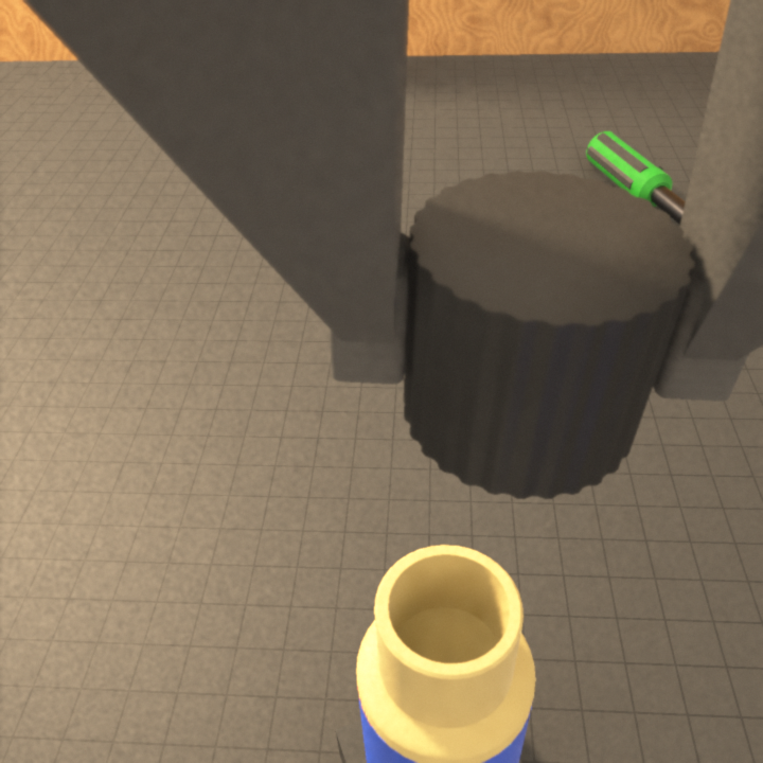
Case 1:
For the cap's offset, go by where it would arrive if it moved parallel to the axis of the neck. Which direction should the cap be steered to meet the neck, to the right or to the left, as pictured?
It should be steered to the left.
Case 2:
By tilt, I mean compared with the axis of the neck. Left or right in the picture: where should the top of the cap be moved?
Left
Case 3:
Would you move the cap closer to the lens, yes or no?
Yes
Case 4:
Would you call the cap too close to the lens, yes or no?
No
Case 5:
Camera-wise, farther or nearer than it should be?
Farther
